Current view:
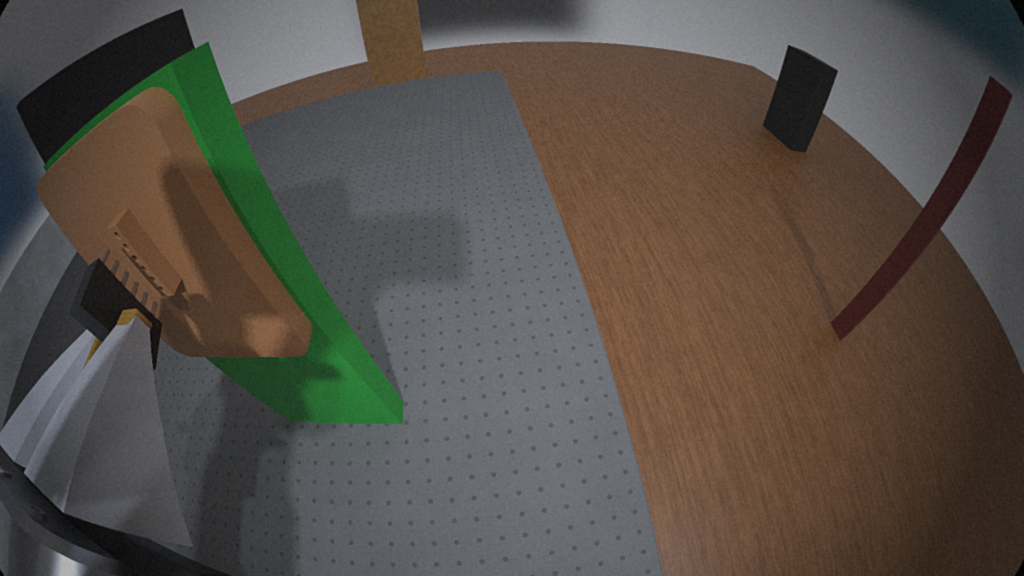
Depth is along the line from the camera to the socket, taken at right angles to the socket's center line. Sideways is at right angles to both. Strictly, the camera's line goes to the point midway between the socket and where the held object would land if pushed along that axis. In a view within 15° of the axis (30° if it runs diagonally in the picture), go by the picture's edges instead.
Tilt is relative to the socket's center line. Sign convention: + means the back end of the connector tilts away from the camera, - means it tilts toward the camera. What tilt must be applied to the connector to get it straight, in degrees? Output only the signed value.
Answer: +19
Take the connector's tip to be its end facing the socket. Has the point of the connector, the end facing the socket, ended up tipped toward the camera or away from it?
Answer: Away from it
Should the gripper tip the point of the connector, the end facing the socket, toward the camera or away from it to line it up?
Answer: Toward the camera
